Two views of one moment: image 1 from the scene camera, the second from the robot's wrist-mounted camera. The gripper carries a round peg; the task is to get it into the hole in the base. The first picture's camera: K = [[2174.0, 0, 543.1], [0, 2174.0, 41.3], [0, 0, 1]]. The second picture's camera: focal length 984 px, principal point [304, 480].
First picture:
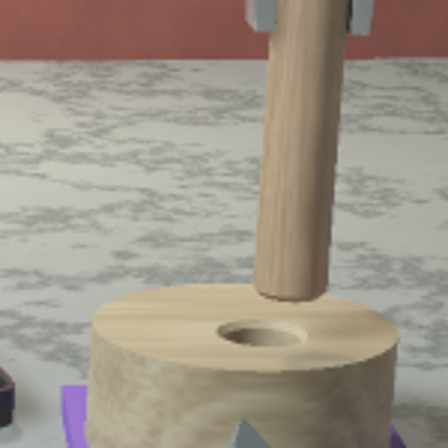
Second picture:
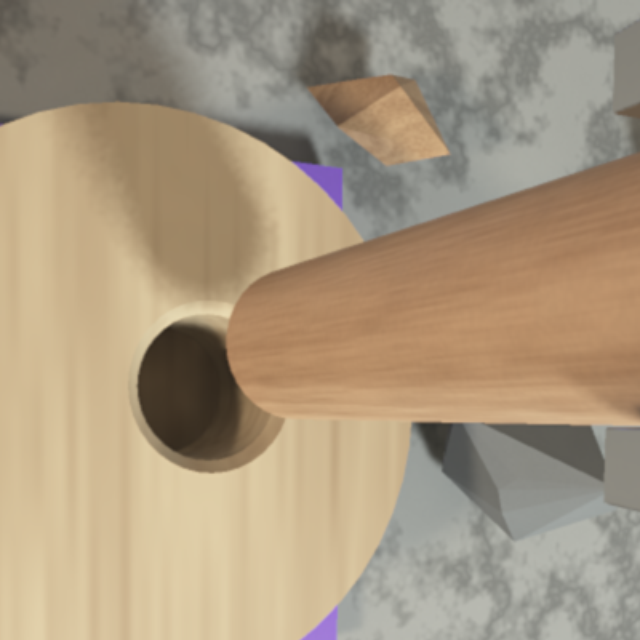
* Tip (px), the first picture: [289, 293]
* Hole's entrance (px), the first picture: [262, 333]
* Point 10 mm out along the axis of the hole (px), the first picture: [264, 301]
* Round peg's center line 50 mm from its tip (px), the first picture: [301, 133]
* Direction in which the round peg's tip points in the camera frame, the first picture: [-0.09, 0.99, 0.15]
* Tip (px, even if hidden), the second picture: [291, 345]
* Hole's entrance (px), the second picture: [212, 387]
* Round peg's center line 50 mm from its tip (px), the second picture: [482, 316]
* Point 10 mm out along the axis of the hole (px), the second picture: [234, 386]
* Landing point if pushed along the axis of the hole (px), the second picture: [255, 350]
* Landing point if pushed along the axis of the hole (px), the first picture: [286, 340]

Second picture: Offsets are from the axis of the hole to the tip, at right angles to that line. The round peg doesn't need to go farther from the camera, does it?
No, it doesn't.

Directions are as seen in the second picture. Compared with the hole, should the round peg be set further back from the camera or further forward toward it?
Further forward

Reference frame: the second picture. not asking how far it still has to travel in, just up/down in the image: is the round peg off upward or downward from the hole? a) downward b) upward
b

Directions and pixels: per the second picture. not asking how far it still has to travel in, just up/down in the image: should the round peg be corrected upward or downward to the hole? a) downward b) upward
a

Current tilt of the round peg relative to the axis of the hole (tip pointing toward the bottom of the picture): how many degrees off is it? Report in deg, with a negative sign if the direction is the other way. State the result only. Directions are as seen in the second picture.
0

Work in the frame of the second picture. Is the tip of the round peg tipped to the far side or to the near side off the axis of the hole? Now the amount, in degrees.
0 degrees

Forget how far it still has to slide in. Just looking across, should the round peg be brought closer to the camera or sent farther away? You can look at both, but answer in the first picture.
farther away

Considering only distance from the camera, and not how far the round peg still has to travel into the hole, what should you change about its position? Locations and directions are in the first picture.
Move it farther from the camera
